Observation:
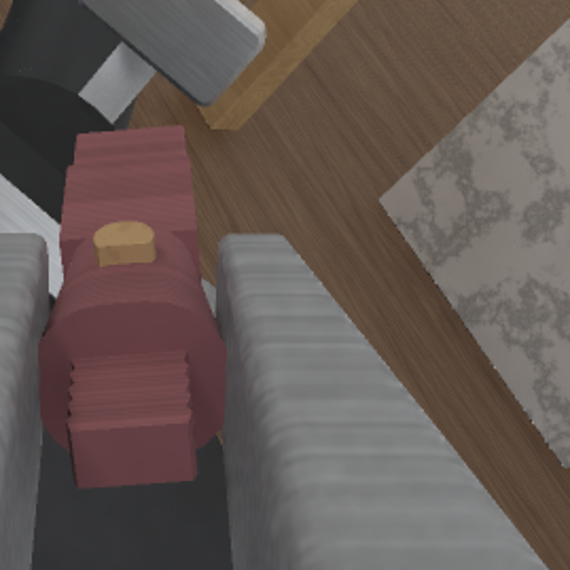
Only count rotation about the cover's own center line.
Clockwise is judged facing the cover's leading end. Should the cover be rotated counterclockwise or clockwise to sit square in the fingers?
Counterclockwise
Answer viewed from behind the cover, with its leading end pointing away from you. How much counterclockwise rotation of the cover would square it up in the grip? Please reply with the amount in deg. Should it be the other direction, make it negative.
-5.4
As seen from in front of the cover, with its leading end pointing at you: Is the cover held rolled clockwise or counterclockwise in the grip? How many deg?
5.4° clockwise
